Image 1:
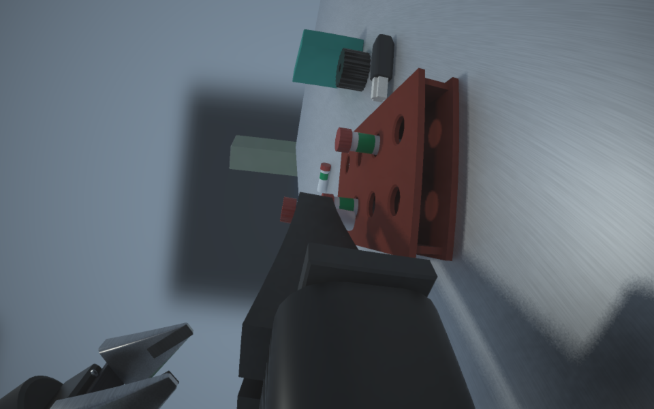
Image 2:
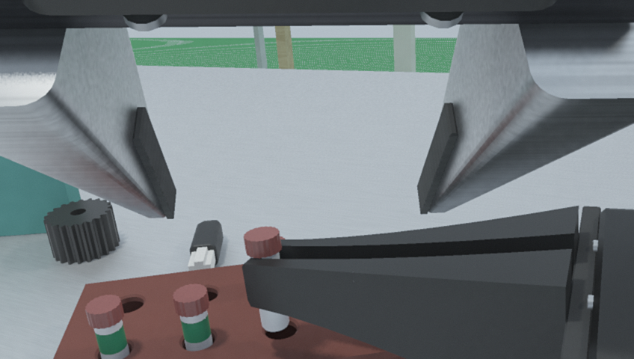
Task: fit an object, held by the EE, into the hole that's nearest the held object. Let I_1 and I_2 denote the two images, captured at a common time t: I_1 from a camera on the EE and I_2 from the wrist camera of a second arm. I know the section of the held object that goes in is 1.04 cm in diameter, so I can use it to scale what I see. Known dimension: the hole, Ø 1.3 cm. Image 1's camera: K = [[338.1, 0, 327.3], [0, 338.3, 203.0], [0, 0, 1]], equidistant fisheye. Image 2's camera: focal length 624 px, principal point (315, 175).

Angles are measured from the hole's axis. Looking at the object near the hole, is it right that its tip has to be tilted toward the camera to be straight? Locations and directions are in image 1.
No

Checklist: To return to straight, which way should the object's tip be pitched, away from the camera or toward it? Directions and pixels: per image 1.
The tip should be pitched 2° away from the camera.

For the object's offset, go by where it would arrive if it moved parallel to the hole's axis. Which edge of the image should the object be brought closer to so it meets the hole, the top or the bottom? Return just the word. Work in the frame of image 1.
top

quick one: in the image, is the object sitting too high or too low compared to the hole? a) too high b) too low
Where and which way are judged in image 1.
b

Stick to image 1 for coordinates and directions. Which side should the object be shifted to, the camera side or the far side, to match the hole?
The camera side, 1.0 mm.

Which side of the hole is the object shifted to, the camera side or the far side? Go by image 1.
The far side, 1.0 mm.

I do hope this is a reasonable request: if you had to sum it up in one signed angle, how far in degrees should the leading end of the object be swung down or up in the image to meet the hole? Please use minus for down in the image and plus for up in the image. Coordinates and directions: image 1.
+4°

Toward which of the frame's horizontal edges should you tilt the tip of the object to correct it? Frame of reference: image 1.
Toward the top edge

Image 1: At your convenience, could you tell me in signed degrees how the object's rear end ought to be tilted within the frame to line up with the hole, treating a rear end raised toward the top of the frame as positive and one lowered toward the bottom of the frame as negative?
-4°
